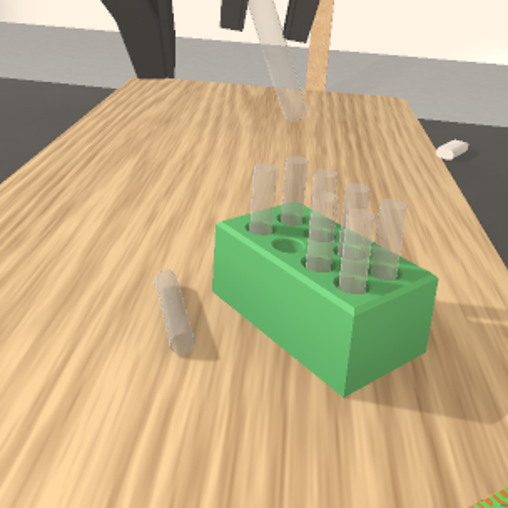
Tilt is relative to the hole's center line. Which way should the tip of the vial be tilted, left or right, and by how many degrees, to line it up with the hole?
Left, 21 degrees

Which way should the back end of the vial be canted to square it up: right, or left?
It should be canted right.

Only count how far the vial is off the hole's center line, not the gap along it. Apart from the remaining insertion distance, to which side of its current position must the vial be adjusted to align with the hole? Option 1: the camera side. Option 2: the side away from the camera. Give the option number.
1
